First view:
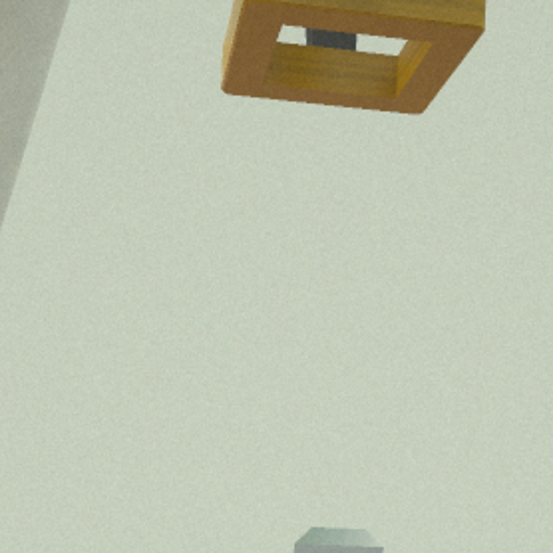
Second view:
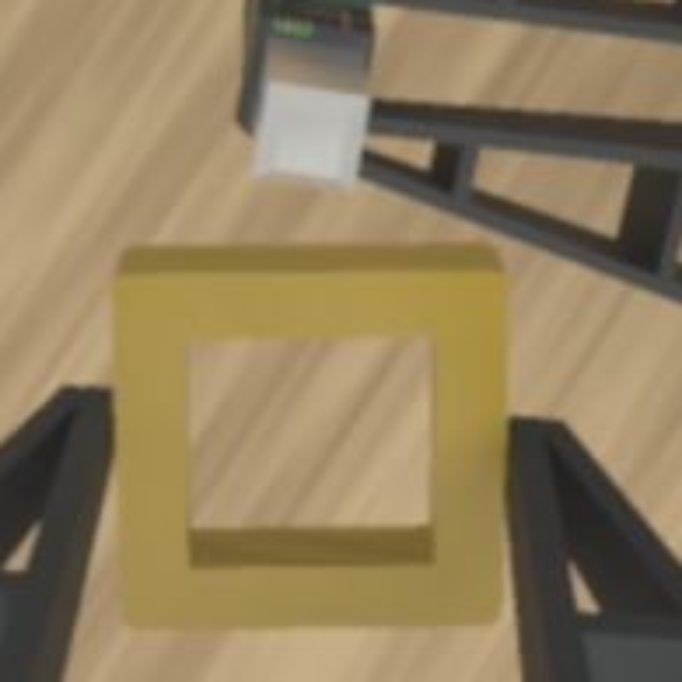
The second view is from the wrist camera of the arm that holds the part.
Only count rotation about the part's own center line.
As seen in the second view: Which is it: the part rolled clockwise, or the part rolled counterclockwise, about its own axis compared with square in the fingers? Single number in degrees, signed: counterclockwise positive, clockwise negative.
+4
